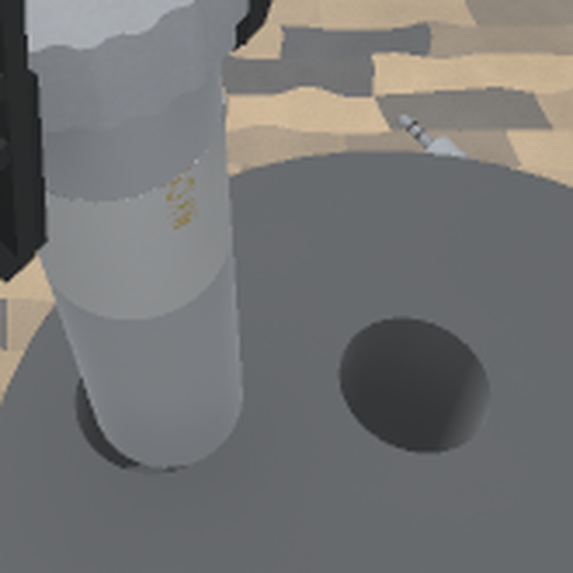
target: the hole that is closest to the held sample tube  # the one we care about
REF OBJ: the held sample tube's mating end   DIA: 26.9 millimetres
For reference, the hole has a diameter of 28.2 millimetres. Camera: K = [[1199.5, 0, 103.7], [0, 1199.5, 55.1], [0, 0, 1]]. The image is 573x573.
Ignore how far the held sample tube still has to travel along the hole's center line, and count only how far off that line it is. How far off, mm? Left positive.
-3.1 mm
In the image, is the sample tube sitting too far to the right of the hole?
Yes
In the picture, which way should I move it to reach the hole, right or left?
left
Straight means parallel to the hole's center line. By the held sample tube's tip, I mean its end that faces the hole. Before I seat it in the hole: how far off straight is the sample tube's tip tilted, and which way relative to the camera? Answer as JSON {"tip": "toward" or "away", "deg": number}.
{"tip": "away", "deg": 8.3}
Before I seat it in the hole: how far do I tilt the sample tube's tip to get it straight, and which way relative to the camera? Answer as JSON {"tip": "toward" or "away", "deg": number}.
{"tip": "toward", "deg": 8.3}
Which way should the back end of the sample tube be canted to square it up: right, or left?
It should be canted right.
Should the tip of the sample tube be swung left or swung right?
It should be swung left.
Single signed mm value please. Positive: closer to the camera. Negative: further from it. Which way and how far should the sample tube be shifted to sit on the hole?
-3.5
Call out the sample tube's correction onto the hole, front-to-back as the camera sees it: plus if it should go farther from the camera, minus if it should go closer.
+3.5 mm
